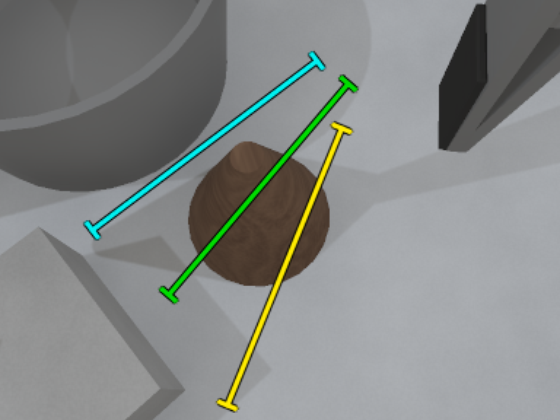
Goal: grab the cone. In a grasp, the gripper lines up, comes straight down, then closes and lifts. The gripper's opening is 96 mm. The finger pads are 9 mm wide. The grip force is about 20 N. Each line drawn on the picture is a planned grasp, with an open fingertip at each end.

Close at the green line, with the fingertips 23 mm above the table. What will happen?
It's held firmly, and lifts cleanly.
